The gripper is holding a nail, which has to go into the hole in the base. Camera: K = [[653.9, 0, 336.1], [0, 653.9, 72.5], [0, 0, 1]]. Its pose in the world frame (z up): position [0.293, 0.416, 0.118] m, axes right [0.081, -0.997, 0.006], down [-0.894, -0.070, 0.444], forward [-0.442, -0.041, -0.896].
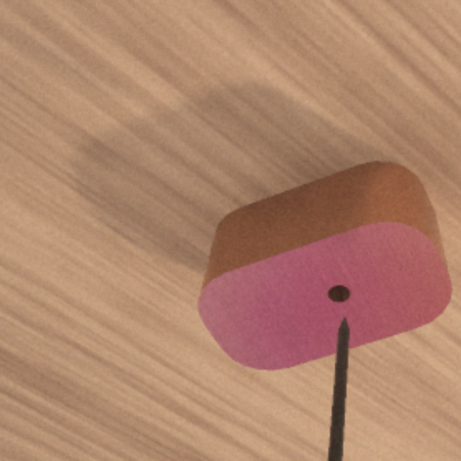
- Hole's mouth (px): [339, 293]
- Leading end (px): [344, 317]
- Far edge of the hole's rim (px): [339, 302]
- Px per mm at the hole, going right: 5.0
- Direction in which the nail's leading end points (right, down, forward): [0.06, -0.40, 0.92]
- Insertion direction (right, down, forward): [-0.01, -0.44, 0.90]
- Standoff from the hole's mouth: 10 mm
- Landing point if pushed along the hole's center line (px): [343, 275]
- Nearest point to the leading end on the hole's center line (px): [339, 336]
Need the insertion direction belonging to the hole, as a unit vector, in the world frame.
[0.00, 0.00, -1.00]
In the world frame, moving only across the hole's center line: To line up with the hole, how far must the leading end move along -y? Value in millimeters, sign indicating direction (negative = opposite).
-1
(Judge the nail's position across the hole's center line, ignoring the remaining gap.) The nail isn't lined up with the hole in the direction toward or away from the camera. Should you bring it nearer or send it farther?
Farther
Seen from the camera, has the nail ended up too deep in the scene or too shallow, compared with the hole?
Too shallow
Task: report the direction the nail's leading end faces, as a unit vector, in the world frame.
[-0.05, -0.07, -1.00]
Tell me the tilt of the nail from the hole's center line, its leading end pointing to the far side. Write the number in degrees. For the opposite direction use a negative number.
3
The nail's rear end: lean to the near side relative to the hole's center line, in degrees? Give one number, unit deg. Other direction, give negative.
3
